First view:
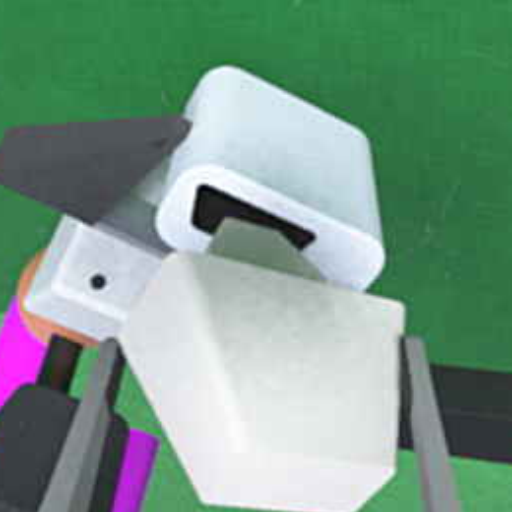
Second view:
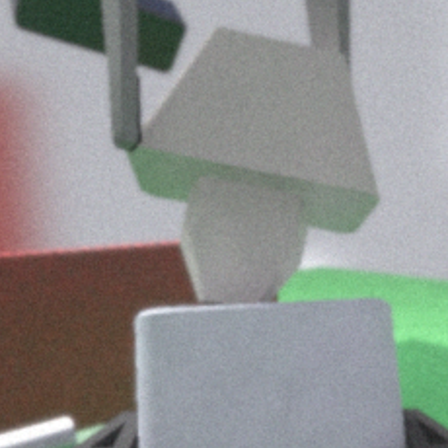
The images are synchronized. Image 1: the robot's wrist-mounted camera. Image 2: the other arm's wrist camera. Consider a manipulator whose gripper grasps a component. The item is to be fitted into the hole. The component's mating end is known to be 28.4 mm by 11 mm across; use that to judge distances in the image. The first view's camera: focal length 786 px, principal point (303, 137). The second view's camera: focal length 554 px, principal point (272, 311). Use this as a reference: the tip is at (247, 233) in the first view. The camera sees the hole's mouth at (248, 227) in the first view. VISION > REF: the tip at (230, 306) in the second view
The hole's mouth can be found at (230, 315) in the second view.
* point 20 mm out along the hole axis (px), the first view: (242, 288)
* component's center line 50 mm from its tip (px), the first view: (290, 434)
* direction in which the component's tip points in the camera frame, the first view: [-0.20, -0.61, 0.77]
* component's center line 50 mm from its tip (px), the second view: (270, 96)
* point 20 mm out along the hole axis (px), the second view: (225, 226)
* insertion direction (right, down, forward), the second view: [0.07, 0.99, -0.16]
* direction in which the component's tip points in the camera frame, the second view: [-0.17, 0.97, -0.17]
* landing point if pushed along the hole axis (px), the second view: (230, 315)
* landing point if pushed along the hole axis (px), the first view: (248, 227)
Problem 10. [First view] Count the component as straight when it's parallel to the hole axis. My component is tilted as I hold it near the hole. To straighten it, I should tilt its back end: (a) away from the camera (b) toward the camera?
b
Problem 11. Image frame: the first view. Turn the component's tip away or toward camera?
away
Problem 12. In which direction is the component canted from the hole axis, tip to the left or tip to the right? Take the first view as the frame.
left
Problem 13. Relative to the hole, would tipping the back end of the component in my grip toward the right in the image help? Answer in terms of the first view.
No
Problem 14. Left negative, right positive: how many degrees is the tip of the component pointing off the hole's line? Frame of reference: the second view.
-13.7°
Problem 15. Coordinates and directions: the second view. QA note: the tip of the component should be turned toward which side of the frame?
Right
